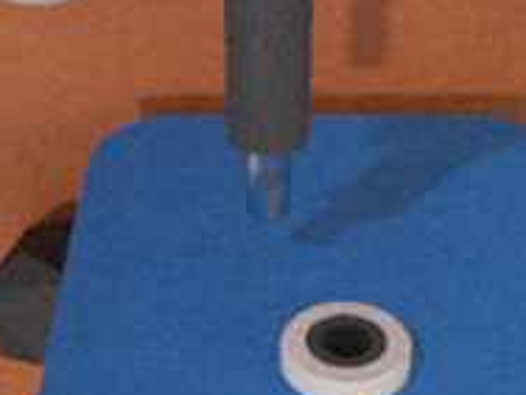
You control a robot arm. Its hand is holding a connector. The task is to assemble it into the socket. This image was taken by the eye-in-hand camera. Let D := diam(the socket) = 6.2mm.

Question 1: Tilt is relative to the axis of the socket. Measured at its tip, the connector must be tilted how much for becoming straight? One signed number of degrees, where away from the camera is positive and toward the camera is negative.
+3°
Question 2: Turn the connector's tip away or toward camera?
away
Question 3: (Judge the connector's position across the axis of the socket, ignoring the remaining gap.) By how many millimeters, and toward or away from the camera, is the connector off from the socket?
19.0 mm away from the camera.
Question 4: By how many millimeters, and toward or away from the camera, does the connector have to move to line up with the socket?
19.0 mm toward the camera.
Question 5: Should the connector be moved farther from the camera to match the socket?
No
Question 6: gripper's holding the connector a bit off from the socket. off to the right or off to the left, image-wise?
to the left
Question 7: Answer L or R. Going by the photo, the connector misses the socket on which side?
L
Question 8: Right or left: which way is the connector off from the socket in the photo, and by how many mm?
Left, 9.8 mm
